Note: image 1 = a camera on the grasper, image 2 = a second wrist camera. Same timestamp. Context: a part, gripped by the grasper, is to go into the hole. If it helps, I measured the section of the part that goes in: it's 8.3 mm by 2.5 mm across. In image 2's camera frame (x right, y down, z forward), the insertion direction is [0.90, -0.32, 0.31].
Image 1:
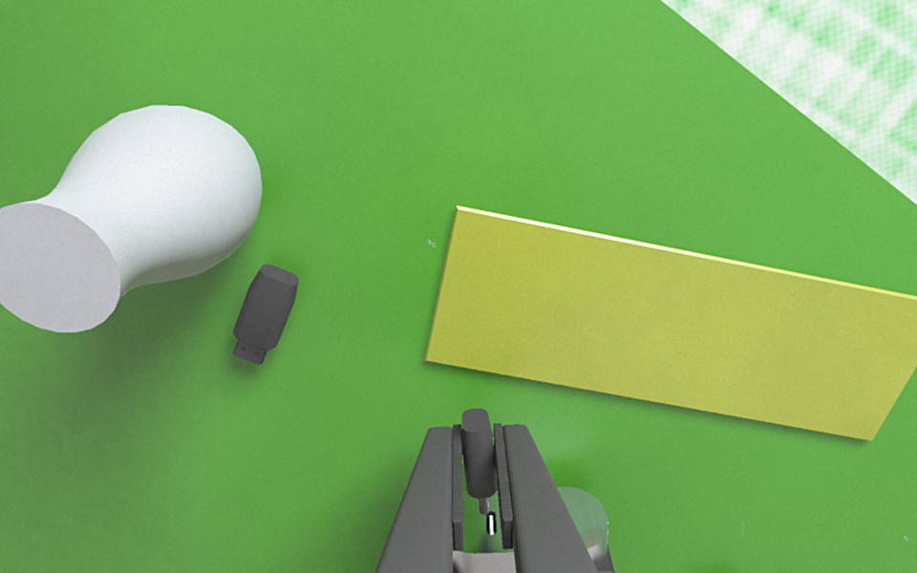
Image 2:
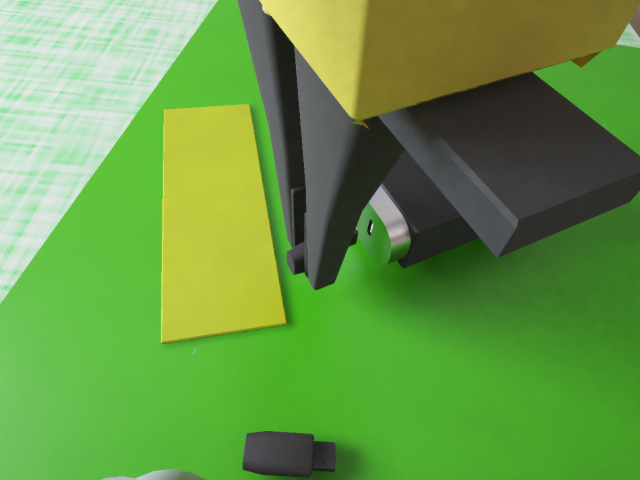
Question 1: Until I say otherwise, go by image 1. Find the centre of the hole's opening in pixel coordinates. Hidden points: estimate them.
[491, 522]

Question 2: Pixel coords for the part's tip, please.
[483, 504]

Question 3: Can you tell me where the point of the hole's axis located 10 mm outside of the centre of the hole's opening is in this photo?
[489, 494]

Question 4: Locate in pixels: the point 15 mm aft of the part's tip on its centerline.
[479, 459]

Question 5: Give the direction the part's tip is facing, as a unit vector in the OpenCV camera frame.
[0.09, 0.91, 0.39]

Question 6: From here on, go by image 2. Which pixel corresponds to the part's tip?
[356, 236]

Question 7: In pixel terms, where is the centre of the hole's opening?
[370, 227]

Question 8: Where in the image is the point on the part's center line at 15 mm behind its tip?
[321, 250]

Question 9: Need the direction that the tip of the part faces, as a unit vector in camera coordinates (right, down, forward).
[0.88, -0.35, 0.31]

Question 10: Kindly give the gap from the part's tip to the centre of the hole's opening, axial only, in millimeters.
7

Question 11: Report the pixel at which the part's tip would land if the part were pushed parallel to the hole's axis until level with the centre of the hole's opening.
[372, 230]

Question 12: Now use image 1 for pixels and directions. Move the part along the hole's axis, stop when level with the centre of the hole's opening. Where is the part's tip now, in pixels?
[484, 524]

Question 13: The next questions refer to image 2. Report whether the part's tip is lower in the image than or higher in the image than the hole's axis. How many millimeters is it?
1 mm lower

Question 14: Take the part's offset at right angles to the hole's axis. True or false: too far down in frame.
True

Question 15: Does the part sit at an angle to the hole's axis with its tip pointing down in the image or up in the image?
Up

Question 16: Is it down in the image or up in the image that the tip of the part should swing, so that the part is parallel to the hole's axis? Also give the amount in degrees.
2° down

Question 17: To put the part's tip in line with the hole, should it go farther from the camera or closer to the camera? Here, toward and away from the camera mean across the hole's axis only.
Farther

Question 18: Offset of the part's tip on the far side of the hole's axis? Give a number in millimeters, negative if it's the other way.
-2

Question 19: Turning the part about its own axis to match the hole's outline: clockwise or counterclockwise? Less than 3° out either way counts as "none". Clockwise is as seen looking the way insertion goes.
none
